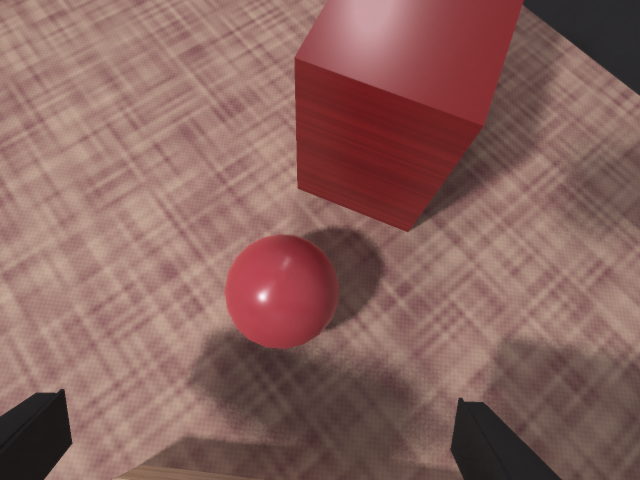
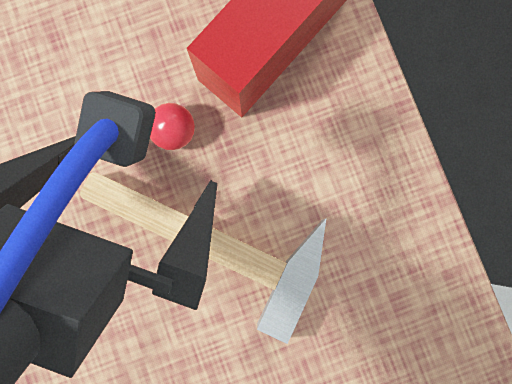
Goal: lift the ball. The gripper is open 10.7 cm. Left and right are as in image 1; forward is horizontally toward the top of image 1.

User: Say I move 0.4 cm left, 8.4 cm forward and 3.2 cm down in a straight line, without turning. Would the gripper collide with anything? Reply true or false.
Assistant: true
